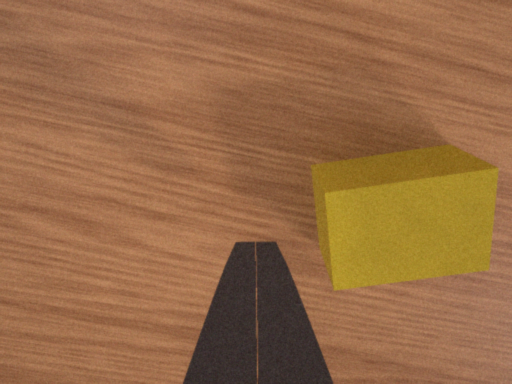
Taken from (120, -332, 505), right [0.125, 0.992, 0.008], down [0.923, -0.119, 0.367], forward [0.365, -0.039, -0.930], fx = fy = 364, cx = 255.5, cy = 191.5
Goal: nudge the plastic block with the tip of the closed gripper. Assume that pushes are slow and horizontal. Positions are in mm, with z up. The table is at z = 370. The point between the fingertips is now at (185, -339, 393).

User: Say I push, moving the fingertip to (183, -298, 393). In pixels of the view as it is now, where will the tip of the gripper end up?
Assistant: (373, 230)

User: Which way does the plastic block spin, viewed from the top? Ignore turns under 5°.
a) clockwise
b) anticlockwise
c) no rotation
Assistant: c

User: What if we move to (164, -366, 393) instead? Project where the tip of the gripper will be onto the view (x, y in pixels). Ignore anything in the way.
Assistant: (167, 201)

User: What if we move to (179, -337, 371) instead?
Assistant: (258, 206)
